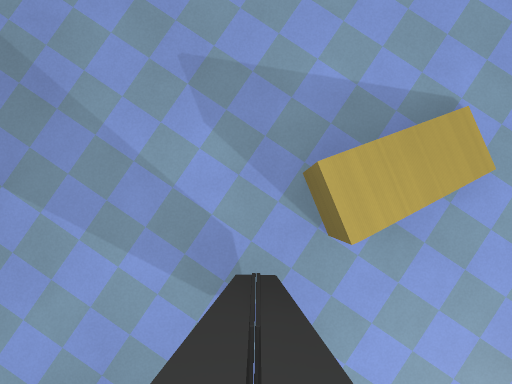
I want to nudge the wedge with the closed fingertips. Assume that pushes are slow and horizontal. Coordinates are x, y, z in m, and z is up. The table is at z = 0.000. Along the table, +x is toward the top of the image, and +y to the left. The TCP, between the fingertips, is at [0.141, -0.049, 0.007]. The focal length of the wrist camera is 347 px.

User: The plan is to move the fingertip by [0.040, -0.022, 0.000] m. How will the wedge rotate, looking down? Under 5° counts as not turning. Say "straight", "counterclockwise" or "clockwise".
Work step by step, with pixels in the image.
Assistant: The push goes from [255, 297] to [321, 176].
In the image, it goes mostly up.
The center of mass is at [385, 177]. Projected to the push's height, it's at [381, 178].
The push's line passes left of the center of mass.
Pushing up, left of the center of mass, turns it clockwise.
Answer: clockwise
